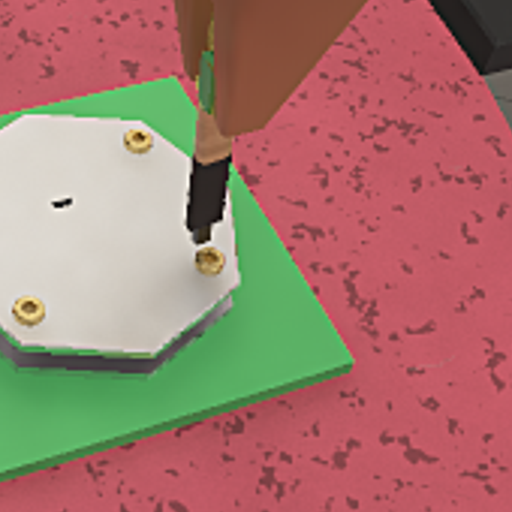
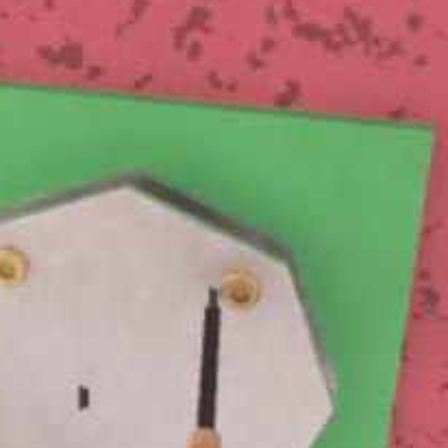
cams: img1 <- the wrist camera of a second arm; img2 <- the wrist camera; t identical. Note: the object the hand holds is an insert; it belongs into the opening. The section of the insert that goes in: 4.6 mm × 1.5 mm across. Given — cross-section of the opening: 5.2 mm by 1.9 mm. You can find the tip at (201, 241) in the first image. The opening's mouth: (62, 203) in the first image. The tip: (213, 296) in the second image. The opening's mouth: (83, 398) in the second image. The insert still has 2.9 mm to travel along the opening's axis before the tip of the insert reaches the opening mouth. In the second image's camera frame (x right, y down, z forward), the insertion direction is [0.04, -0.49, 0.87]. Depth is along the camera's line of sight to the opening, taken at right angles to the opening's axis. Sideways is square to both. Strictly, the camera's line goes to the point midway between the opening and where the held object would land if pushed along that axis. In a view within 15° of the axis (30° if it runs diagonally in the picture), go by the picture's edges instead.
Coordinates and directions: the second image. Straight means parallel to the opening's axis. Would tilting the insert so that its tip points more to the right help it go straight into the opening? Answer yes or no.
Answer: yes
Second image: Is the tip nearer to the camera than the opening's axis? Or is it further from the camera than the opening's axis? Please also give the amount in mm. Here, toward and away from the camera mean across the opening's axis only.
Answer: 28.3 mm nearer
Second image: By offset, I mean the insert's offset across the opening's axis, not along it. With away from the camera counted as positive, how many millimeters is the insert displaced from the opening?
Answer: -28.3 mm
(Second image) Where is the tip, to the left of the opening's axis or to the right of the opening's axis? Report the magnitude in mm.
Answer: 14.0 mm right
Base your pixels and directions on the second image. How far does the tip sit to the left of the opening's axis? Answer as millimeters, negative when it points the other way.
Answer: -14.0
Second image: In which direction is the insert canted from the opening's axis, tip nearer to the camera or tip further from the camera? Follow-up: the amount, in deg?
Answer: 8° nearer
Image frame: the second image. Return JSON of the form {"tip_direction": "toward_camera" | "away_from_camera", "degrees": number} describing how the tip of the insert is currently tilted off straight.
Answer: {"tip_direction": "toward_camera", "degrees": 8}
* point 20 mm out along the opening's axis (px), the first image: (71, 140)
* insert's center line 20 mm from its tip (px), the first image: (207, 190)
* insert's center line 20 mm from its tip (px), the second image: (208, 380)
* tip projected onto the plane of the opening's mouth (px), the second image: (216, 287)
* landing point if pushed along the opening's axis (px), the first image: (199, 250)
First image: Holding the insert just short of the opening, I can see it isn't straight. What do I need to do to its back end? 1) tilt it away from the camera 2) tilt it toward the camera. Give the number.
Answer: 1
